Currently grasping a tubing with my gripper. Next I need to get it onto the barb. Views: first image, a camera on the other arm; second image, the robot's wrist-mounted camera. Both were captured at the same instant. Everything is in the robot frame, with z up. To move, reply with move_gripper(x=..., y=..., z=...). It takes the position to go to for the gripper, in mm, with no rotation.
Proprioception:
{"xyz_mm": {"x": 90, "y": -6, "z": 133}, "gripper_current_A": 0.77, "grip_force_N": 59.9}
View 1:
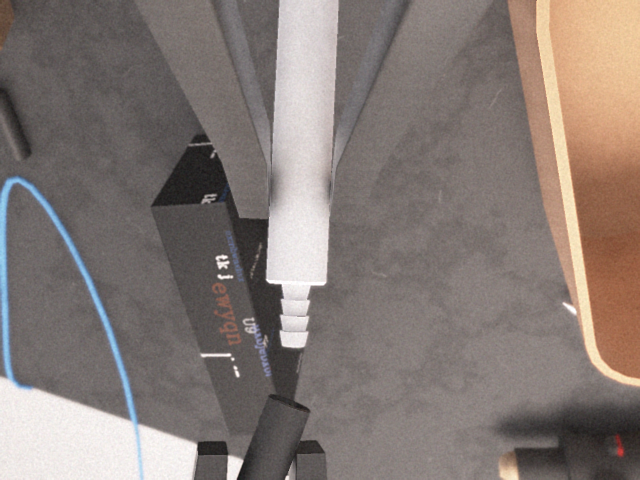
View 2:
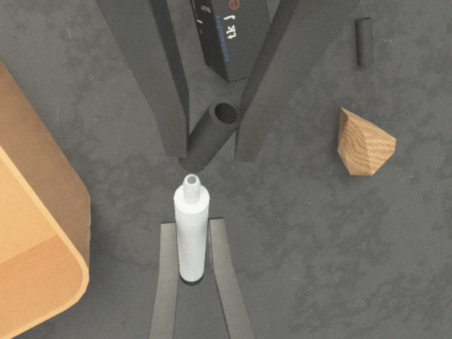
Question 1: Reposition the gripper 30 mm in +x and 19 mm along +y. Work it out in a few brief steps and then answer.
Now at {"x": 90, "y": -6, "z": 133}
Move by {"x": 30, "y": 19, "z": 0}
x: 90 + 30 = 120
y: -6 + 19 = 13
z: 133 + 0 = 133
Answer: move_gripper(x=120, y=13, z=133)
